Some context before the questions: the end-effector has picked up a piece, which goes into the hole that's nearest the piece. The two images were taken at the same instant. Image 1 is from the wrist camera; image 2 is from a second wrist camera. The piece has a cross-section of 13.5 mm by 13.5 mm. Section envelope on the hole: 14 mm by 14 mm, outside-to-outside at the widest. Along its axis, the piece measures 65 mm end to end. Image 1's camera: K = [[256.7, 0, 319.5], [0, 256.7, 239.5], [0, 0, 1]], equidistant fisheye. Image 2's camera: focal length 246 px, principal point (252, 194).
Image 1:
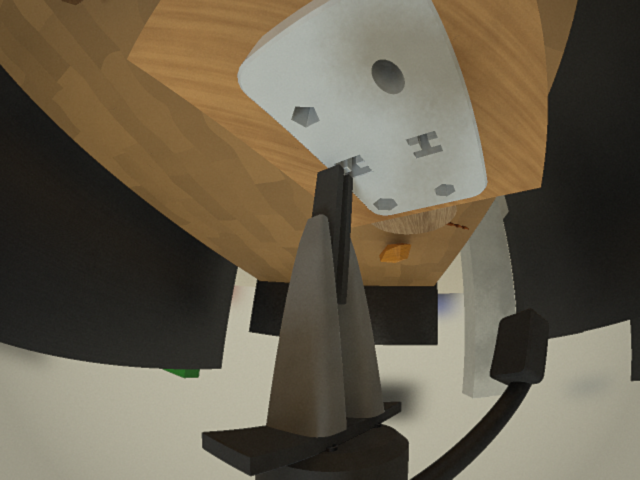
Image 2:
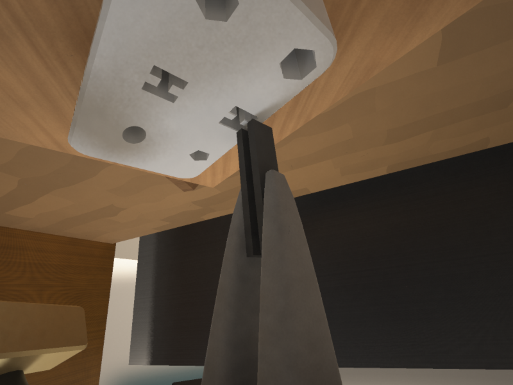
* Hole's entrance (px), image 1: (353, 167)
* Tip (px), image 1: (335, 175)
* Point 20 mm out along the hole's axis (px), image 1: (352, 200)
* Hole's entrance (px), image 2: (238, 120)
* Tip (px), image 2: (254, 130)
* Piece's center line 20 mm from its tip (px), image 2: (258, 163)
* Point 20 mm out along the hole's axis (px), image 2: (241, 154)
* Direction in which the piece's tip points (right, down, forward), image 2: [-0.09, -0.92, 0.39]
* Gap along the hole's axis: 1 mm
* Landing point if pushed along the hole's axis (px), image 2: (253, 128)
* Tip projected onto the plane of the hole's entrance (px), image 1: (335, 173)
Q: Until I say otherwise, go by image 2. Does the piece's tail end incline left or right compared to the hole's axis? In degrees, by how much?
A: 0.0°
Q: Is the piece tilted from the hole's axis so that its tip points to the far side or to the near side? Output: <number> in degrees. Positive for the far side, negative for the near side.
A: 0.0
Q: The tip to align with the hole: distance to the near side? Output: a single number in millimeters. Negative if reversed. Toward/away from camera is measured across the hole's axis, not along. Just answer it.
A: 8
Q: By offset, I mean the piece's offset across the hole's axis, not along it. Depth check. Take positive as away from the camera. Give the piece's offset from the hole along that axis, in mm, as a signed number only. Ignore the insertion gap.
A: +8
